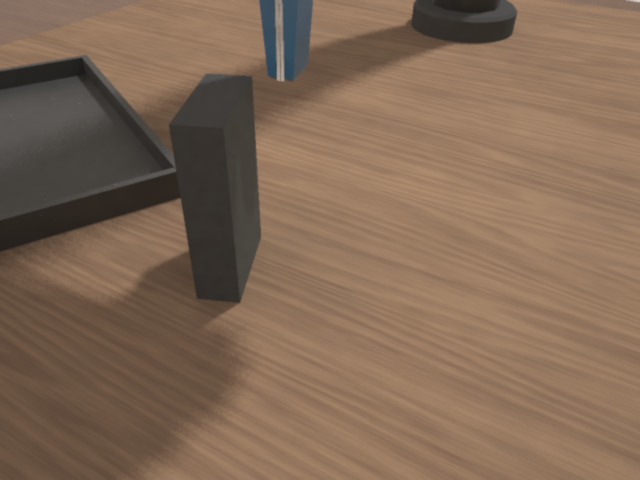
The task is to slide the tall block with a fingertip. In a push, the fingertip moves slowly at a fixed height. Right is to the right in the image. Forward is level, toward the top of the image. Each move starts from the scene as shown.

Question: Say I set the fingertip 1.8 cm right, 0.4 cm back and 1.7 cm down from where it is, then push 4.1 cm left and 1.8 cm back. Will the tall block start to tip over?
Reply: Yes

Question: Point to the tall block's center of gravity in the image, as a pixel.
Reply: (223, 191)

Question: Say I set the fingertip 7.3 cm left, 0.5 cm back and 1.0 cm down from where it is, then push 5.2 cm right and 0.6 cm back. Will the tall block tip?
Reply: Yes.

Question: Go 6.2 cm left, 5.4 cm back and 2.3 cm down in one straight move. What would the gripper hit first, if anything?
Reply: The tall block

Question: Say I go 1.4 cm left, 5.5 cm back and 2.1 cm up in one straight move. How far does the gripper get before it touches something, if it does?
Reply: All the way

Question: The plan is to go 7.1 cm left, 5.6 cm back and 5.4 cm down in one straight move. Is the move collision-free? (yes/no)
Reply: no
